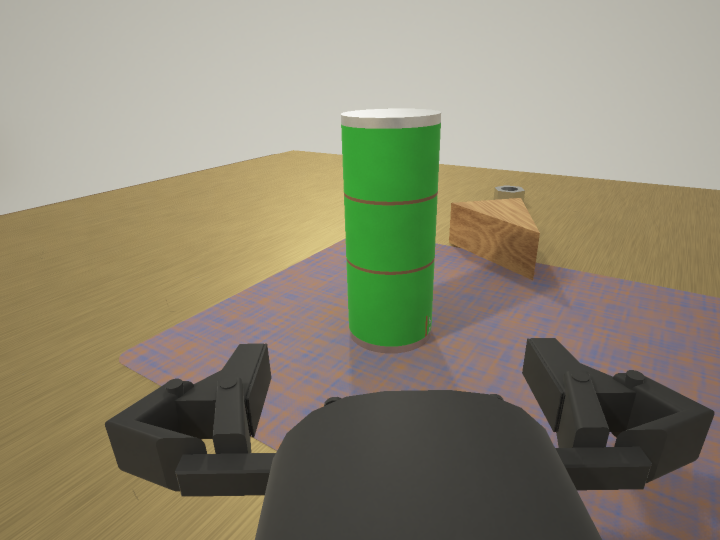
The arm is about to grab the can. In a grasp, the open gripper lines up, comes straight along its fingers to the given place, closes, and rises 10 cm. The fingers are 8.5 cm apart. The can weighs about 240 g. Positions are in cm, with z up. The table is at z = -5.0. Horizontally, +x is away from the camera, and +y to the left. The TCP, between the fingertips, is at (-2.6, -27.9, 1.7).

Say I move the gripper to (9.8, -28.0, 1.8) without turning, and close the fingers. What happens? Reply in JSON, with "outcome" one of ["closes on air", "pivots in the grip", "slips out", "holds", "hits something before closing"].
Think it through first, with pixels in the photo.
Open fingertips: (310, 233) and (456, 230)
Their height above the table: 6.8 cm
Way in: clear.
The fingers overlap it by 2.4 cm from their tips.
Width at the pads: 5.1 cm
Once gripped, the pads press on it about 10° from head-on.
Weight: about 240 g
Center of mass: (390, 232)
The pads can hold that.
Answer: {"outcome": "holds"}

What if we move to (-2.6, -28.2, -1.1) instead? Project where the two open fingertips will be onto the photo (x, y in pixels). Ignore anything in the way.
(286, 426) and (523, 422)

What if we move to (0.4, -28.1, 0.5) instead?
(291, 342) and (501, 338)

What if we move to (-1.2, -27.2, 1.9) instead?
(256, 332) and (492, 328)

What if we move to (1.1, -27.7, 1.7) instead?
(281, 307) and (489, 302)

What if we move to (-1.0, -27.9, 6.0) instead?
(265, 222) and (523, 216)

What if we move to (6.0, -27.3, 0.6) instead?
(290, 280) and (454, 277)

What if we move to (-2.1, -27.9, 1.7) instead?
(272, 351) and (519, 347)

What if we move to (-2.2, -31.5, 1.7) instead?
(377, 350) and (626, 346)
